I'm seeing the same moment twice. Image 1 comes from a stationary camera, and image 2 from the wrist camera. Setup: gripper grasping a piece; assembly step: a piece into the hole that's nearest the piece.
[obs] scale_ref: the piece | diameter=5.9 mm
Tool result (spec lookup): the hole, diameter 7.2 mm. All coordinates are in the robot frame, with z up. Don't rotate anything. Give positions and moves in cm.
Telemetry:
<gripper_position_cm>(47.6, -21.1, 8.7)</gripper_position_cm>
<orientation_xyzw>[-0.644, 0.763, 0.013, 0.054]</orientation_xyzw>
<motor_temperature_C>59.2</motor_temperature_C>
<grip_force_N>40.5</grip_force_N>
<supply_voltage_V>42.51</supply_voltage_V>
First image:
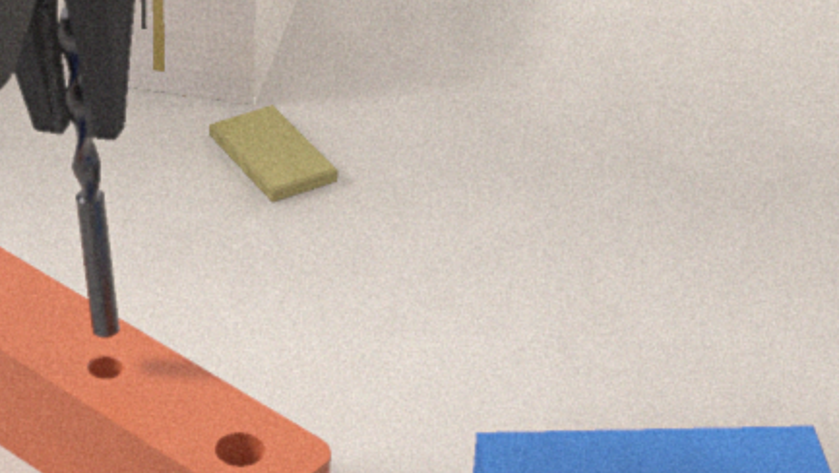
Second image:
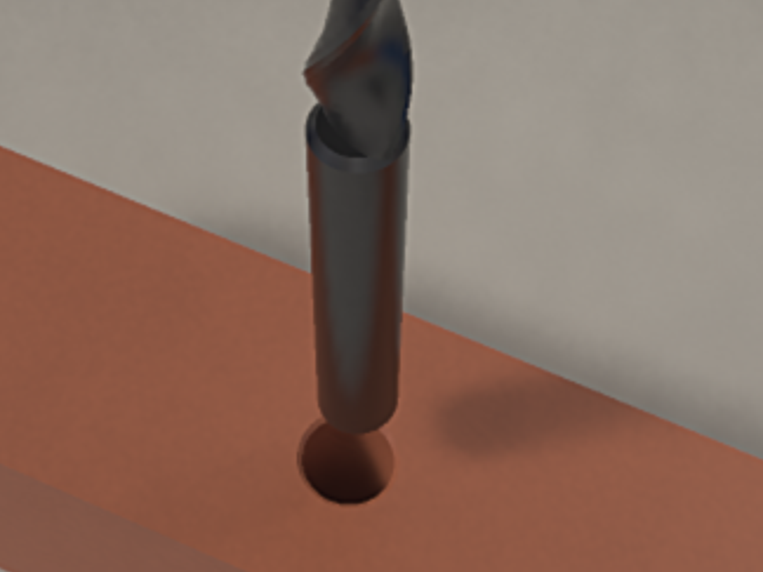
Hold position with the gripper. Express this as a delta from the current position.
(0.0, 0.0, 0.0)
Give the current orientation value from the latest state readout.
[-0.644, 0.763, 0.013, 0.054]
